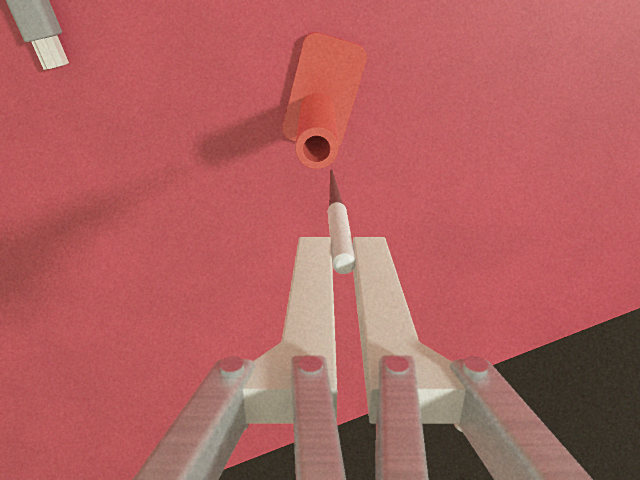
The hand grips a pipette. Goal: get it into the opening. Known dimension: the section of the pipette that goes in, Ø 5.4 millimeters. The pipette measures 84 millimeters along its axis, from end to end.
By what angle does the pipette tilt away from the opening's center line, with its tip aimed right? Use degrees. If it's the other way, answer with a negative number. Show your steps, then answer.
Tip at (331, 170)
50 mm back along its center line: (337, 217)
If it were straight, that would be at (334, 223)
The difference has a component of 3.4 px right
At about 3.02 px/mm, that's 3.4 / 3.02 = 1.1 mm
Its back end leans asin(1.1 / 50) = 1° that way, so its tip points left
So: -1
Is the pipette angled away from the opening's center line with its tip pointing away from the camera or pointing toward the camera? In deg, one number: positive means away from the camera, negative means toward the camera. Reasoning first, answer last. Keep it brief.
Tip at (331, 170)
50 mm back along its center line: (337, 217)
If it were straight, that would be at (334, 223)
The difference has a component of 5.8 px toward the camera
At about 2.72 px/mm, that's 5.8 / 2.72 = 2.1 mm
Its back end leans asin(2.1 / 50) = 2° that way, so its tip points away from the camera
So: +2
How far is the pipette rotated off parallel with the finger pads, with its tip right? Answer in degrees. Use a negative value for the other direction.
-1
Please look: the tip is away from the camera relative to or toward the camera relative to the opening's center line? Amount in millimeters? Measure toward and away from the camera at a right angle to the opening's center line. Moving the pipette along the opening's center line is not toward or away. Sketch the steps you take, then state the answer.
Tip at (331, 170), opening at (316, 148)
Gap along the axis ≈ 17.9 mm
Pushed straight in, it lands at (330, 156)
Its miss has a component of 8.1 px away from the camera
Scale that way ≈ 2.15 px/mm
Offset = 8.1 / 2.15 = 3.8 mm
So: away, 3.8 mm
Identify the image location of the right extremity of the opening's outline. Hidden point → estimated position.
(330, 148)
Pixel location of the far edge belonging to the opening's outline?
(317, 162)
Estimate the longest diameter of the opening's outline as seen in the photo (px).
27 px
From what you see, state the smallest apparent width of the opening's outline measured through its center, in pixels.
26 px
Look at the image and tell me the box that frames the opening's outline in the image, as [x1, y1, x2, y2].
[303, 135, 330, 161]
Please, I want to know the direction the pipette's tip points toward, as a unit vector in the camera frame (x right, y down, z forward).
[-0.02, -0.43, 0.90]
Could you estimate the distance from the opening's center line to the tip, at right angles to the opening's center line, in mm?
7.2 mm
